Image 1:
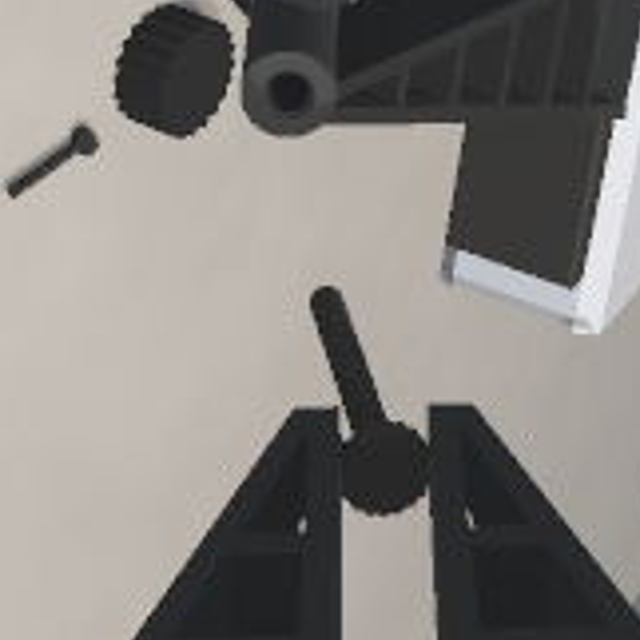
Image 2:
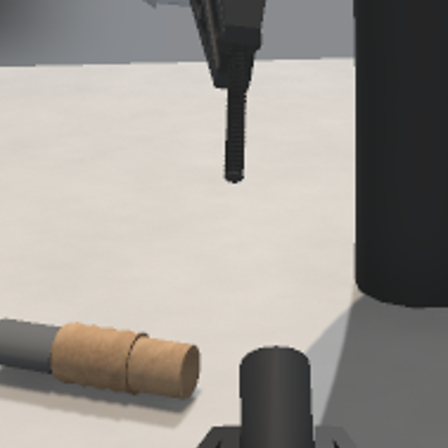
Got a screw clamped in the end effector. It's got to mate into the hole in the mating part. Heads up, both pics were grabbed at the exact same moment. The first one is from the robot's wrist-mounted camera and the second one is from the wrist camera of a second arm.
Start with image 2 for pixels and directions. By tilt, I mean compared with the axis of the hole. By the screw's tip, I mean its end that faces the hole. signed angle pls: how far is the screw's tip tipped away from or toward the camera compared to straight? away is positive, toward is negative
+10°
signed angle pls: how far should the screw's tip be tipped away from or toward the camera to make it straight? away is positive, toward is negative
-10°
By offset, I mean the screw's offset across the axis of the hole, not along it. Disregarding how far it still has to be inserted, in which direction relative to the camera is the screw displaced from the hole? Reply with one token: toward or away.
toward
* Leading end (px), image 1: (325, 299)
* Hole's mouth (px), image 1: (287, 94)
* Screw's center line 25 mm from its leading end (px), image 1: (383, 466)
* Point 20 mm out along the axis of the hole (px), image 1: (281, 190)
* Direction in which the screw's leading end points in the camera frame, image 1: [-0.21, -0.37, 0.90]
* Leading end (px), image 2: (233, 178)
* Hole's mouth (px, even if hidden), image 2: (274, 365)
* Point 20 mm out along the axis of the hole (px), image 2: (272, 244)
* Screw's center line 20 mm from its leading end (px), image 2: (237, 65)
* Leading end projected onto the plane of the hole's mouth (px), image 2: (233, 346)
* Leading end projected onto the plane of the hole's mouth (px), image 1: (328, 149)
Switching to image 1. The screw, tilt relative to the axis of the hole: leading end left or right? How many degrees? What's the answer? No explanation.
Left, 11°
